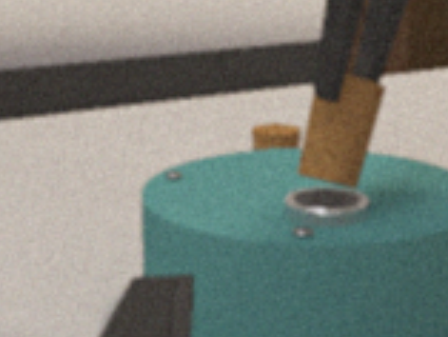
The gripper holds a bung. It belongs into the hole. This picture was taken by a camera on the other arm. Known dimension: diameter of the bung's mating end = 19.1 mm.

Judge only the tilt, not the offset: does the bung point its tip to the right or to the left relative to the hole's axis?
left
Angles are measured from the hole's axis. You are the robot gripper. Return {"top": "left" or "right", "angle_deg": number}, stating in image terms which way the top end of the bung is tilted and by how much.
{"top": "right", "angle_deg": 12.7}
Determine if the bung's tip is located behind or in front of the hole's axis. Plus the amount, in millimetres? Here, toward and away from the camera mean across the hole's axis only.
Hard to tell from this view: somewhere between 5.0 mm in front and 8.0 mm behind. I'd look again from closer, or from another side.
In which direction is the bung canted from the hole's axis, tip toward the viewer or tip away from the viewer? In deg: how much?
17.1° toward
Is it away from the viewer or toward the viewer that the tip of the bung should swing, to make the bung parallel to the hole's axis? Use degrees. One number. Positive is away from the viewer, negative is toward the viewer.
17.1
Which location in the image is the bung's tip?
[326, 181]
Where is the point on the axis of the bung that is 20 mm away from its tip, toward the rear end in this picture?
[343, 113]
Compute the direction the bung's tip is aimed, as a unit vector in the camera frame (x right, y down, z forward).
[-0.24, 0.97, -0.03]
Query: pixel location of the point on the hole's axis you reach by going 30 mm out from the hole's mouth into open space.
[328, 96]
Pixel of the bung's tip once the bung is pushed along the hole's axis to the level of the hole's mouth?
[326, 198]
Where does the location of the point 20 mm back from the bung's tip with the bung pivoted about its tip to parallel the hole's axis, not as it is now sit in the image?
[328, 113]
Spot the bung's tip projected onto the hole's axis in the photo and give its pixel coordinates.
[327, 181]
